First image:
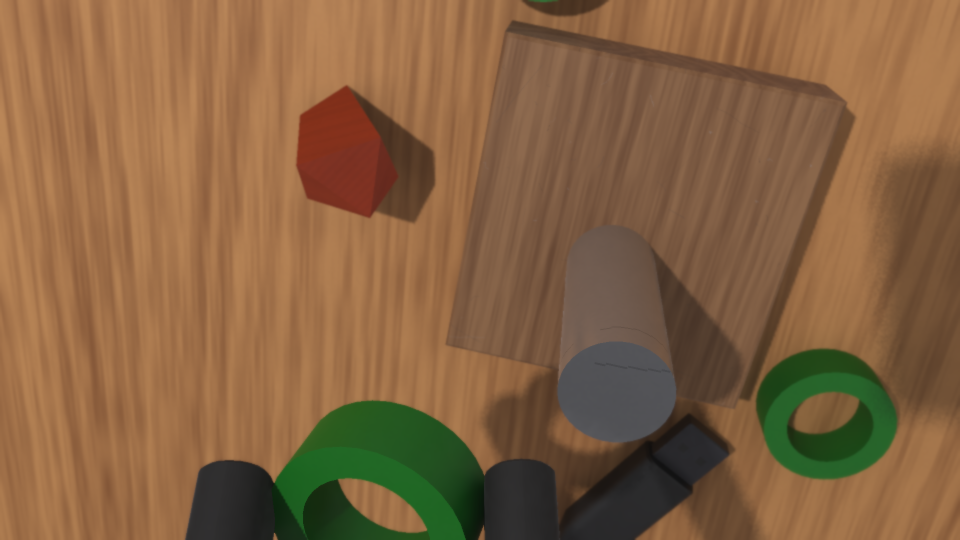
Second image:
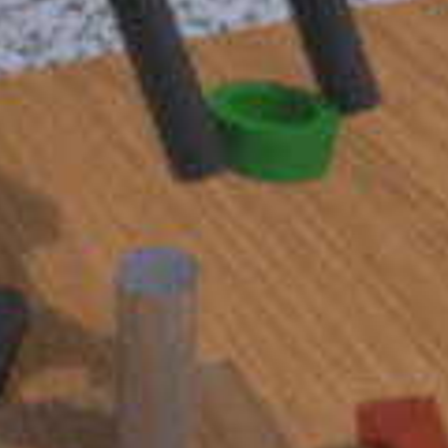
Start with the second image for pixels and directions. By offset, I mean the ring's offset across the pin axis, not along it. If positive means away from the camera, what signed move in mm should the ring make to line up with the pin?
-23 mm
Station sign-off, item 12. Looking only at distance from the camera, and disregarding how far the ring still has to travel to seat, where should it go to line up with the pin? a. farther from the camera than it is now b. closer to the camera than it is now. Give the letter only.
b
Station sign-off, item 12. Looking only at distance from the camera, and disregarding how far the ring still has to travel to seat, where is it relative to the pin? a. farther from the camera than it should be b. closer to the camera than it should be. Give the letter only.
a
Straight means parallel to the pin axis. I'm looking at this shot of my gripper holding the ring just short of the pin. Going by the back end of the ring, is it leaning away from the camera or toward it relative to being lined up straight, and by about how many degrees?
Away from the camera, 6.1°
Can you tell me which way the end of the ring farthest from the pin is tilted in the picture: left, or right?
Right
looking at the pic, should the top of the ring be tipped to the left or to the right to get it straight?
left
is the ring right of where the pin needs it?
yes
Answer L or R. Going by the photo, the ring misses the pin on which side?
R
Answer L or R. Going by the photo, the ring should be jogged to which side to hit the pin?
L
